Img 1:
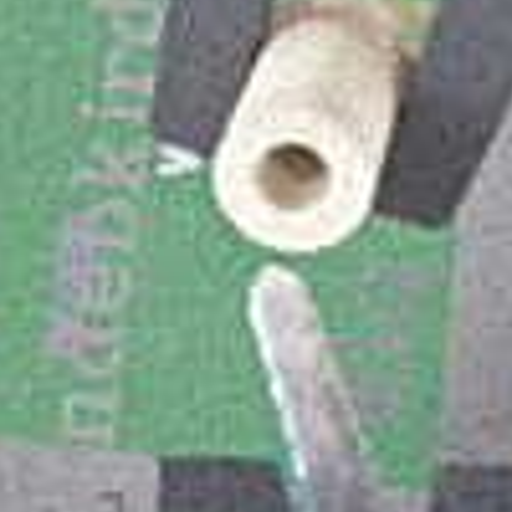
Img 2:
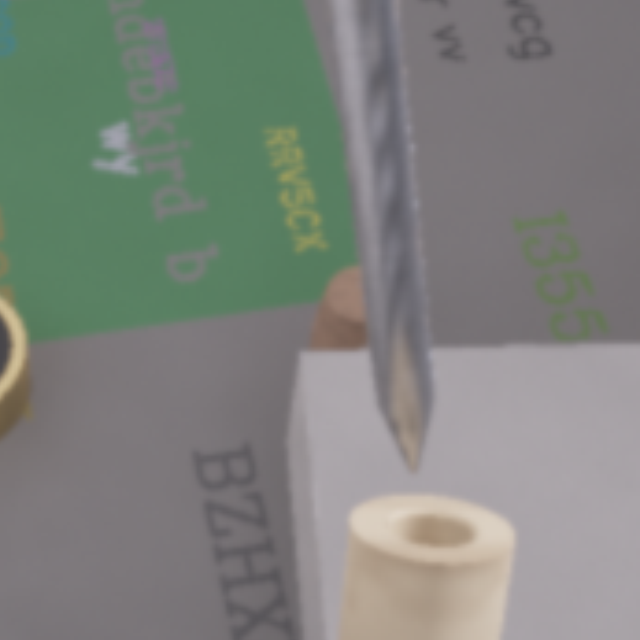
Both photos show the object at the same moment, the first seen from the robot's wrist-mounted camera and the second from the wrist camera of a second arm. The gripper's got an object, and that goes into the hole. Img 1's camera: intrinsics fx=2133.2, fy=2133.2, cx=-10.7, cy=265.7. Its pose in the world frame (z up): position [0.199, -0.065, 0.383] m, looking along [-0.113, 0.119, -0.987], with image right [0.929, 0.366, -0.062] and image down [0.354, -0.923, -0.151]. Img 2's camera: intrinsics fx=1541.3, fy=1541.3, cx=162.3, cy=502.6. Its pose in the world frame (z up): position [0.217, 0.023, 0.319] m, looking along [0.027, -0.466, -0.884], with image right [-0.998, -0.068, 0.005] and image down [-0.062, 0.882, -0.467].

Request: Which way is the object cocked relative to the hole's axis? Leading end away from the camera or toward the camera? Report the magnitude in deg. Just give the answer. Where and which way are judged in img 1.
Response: away, 12 degrees
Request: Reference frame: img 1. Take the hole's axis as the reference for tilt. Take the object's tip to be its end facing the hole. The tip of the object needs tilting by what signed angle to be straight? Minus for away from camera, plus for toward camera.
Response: +12°
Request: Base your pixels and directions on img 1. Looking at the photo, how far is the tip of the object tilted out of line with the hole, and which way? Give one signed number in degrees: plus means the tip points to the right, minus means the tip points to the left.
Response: -13°
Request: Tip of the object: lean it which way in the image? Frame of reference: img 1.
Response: Right
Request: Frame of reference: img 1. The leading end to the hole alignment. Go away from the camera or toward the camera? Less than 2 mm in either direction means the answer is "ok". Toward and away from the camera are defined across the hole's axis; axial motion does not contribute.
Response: toward
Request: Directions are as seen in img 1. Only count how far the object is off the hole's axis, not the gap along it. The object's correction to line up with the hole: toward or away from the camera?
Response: Toward
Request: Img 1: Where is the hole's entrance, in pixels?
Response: x=292, y=180
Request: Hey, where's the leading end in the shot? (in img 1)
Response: x=269, y=268
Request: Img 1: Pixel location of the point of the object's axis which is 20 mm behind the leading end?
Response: x=300, y=365
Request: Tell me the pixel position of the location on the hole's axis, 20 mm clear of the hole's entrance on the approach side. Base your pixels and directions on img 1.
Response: x=248, y=299
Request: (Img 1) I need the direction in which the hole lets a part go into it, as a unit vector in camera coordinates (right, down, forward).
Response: [0.28, -0.46, 0.85]
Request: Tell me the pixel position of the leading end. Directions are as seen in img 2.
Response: x=413, y=471
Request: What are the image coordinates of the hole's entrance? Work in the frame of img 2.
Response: x=432, y=527
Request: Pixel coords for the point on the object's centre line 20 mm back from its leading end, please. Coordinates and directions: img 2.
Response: x=388, y=243
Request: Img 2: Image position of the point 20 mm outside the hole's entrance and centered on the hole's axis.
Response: x=465, y=267
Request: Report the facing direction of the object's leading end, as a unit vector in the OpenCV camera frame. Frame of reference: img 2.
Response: [0.18, 0.80, 0.57]
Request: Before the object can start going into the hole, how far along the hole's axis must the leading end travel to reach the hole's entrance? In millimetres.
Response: 2 mm
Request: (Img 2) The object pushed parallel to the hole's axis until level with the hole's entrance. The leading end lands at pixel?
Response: x=411, y=488
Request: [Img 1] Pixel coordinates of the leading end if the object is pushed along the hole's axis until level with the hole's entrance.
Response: x=272, y=259
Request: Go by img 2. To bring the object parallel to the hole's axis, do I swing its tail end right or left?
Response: right
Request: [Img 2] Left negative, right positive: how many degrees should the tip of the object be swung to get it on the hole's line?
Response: -11°
